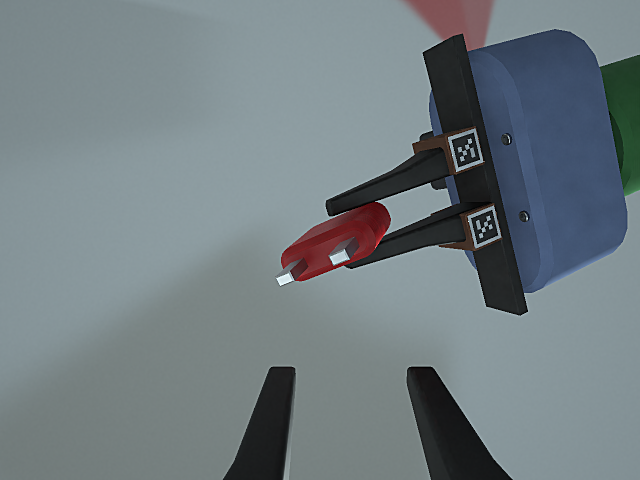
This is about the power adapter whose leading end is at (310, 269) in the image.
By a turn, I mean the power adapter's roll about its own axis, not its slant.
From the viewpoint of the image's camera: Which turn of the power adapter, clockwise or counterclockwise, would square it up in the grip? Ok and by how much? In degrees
9° clockwise
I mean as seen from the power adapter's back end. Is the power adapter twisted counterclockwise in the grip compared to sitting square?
no
